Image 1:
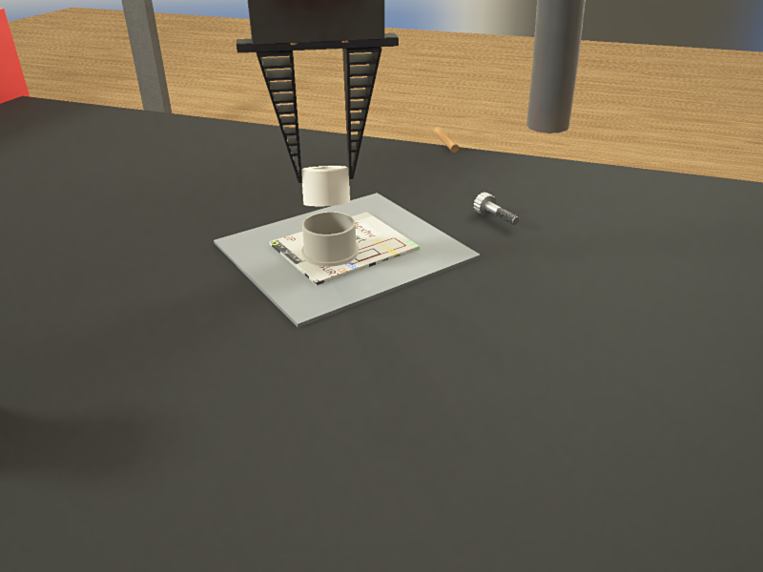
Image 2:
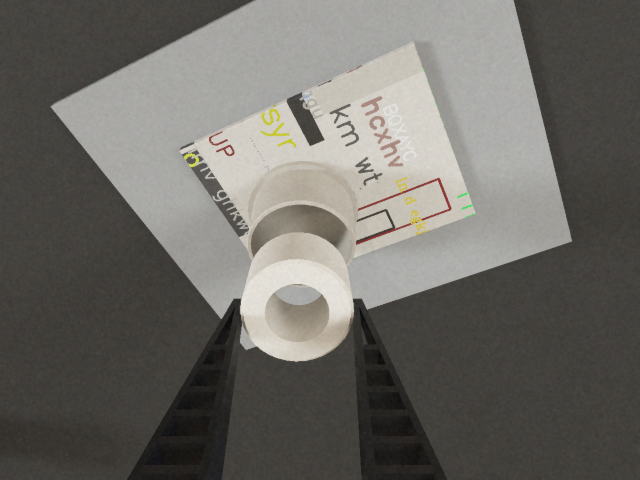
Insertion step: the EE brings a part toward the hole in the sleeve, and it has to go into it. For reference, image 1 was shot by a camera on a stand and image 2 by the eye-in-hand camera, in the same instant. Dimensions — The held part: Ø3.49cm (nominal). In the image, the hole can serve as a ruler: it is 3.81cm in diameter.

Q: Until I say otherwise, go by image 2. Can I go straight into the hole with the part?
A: Not yet. Tilt the part's tail end 17° away from the viewer, pivoting on its leading end. Then slide it straight in.
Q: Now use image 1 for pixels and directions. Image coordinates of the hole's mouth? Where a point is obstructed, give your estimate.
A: (328, 223)
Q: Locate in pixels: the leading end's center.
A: (327, 202)
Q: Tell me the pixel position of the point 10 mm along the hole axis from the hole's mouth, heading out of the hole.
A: (328, 211)
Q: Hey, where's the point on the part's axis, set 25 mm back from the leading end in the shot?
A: (325, 169)
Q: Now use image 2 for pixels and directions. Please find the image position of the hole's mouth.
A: (301, 247)
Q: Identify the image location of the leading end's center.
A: (298, 279)
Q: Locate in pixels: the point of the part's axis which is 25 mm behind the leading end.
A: (297, 312)
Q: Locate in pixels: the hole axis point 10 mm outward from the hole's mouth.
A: (300, 263)
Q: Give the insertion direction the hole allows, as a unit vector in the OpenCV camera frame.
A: [0.00, -0.60, 0.80]
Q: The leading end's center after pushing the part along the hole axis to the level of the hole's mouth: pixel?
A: (300, 249)
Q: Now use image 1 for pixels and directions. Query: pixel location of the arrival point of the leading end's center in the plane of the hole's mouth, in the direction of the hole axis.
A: (328, 223)
